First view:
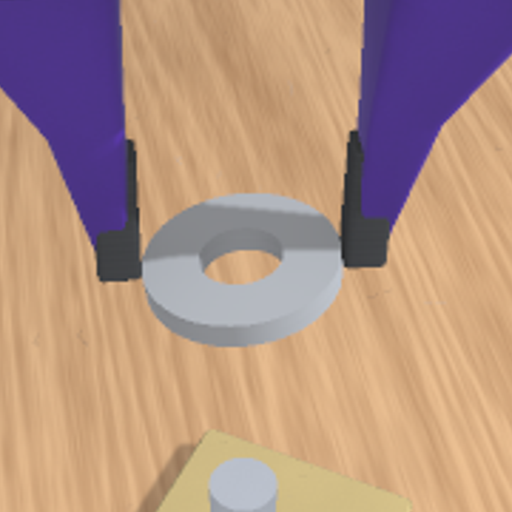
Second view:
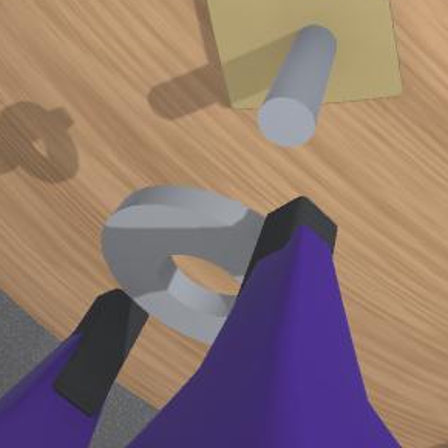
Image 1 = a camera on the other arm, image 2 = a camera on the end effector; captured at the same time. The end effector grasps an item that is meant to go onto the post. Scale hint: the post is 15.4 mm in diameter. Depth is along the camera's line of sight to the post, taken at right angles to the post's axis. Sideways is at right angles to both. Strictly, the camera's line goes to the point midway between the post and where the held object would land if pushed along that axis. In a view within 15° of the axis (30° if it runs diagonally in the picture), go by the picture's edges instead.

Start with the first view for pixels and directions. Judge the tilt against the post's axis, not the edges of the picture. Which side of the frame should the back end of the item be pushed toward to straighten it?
Right
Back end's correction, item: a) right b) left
a
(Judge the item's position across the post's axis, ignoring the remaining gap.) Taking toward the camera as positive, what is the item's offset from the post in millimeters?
-3.3 mm
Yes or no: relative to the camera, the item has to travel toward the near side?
Yes
